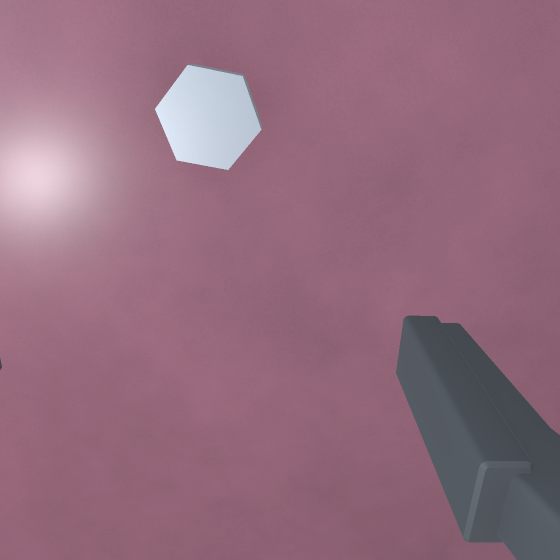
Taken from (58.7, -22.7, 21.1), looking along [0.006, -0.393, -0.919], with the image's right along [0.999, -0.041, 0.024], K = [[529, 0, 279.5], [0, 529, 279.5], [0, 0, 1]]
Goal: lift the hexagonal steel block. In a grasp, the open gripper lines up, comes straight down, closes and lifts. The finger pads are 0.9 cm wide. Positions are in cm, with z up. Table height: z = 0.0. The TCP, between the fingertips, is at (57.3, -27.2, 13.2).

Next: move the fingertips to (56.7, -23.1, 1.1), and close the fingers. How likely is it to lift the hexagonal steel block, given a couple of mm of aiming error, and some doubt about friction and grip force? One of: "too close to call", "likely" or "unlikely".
too close to call
